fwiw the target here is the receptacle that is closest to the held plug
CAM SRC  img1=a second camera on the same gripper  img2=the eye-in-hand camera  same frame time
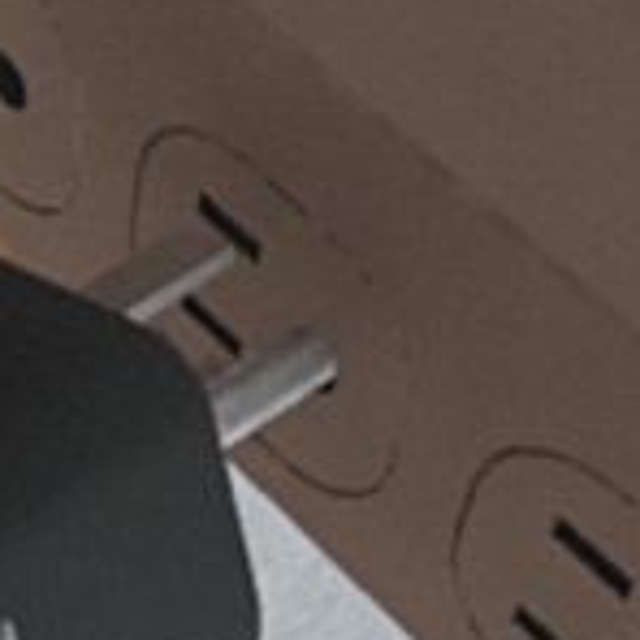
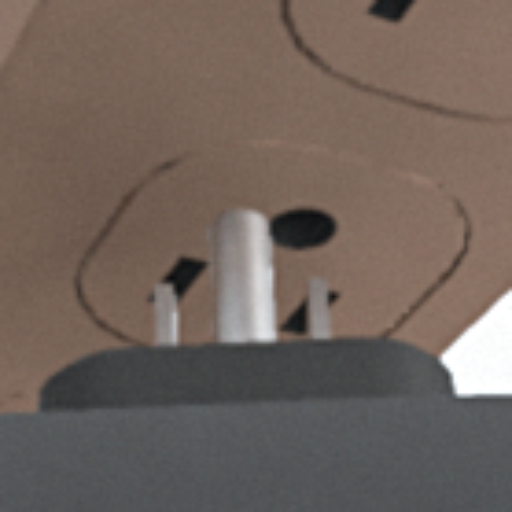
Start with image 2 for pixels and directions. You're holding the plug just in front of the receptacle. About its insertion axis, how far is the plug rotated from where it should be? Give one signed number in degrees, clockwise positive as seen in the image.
-26°
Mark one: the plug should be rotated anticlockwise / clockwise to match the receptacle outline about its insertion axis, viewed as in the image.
clockwise
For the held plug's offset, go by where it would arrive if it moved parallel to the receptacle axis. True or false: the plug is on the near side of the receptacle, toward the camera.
True
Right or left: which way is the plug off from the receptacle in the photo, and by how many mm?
Left, 2.5 mm
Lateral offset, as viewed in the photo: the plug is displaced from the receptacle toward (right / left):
Left
